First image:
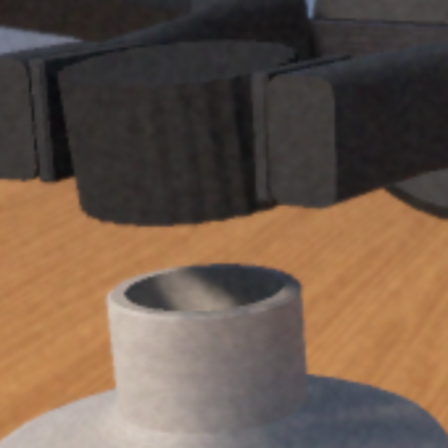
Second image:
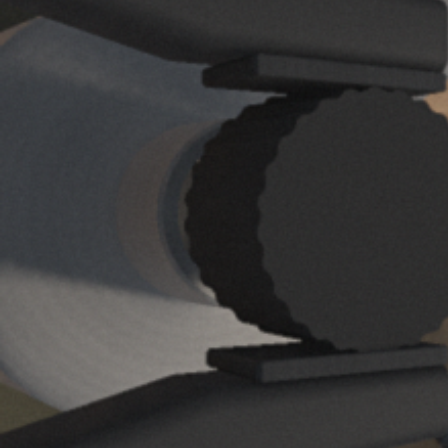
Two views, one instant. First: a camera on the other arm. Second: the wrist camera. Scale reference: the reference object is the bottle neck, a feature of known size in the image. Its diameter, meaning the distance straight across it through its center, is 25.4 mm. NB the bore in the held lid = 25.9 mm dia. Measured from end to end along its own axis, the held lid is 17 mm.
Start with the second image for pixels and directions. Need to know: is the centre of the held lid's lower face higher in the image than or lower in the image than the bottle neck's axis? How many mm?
lower, 0.1 mm
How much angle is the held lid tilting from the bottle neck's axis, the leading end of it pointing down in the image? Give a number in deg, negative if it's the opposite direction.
-1
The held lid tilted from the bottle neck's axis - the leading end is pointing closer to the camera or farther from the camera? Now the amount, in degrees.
closer, 4°
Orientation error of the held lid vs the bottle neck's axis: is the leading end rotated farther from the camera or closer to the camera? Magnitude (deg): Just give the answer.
closer, 4°
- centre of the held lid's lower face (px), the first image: (196, 193)
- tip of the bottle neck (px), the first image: (204, 288)
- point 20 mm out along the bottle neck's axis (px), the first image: (192, 136)
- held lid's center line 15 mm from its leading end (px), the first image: (180, 76)
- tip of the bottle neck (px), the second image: (260, 214)
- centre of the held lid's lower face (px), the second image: (304, 216)
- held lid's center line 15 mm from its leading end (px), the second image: (374, 221)
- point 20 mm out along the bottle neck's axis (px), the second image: (334, 216)
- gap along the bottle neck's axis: 12.6 mm
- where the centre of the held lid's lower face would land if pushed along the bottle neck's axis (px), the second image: (259, 215)
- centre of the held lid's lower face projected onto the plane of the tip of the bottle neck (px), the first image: (204, 288)
